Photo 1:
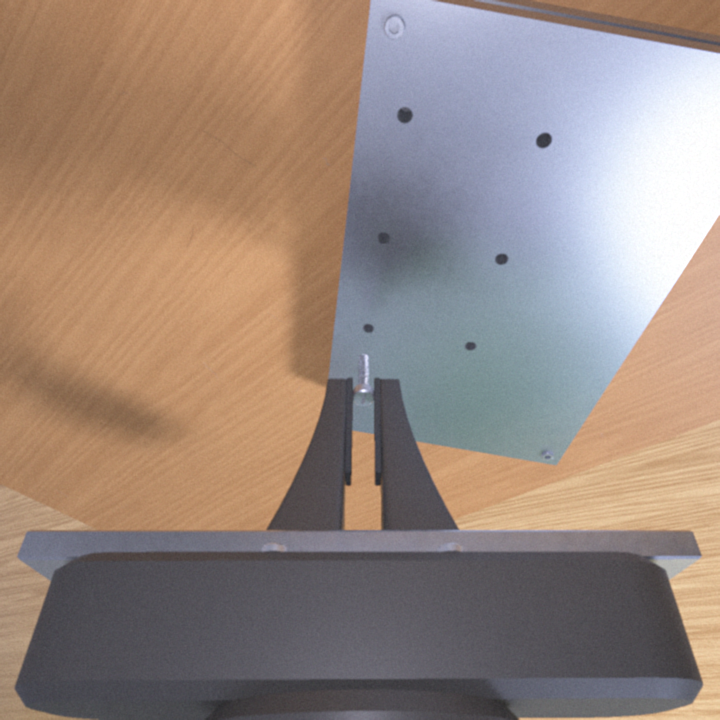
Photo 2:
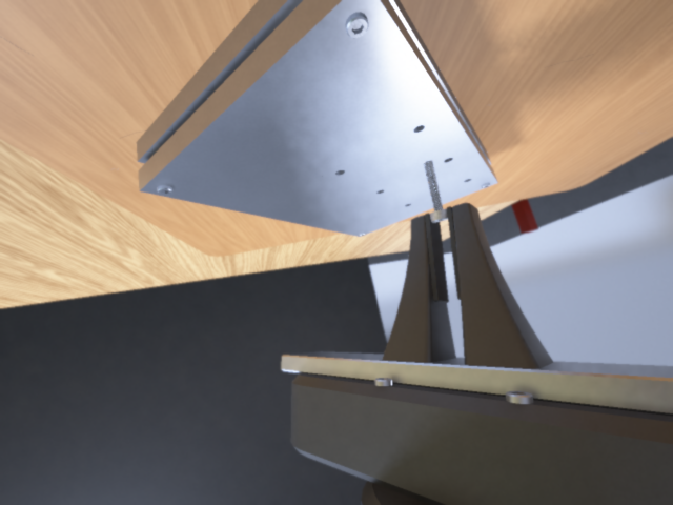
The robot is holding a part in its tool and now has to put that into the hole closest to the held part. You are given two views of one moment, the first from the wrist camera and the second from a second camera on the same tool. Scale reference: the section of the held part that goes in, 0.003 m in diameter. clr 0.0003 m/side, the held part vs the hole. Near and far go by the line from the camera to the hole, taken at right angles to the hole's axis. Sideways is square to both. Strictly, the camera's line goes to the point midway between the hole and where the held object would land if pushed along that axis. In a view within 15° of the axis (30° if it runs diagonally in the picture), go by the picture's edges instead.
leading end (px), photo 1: (363, 357)
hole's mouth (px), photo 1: (368, 328)
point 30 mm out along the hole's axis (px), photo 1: (355, 399)
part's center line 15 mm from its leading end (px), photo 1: (363, 390)
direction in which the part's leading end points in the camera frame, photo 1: [-0.01, -0.61, 0.79]
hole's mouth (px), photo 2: (419, 129)
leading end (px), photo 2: (428, 162)
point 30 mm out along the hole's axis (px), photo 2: (445, 215)
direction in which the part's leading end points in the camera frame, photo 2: [-0.20, -0.98, 0.06]
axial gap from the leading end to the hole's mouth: 12 mm
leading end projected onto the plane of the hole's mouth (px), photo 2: (417, 128)
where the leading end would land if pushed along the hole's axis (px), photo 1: (368, 330)
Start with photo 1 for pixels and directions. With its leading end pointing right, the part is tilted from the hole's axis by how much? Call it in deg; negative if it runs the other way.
-5.7
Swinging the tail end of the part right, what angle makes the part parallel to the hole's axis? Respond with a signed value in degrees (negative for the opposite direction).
-5.7
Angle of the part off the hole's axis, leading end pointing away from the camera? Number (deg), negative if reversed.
+7.9
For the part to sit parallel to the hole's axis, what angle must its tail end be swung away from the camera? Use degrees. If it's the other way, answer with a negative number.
+7.9
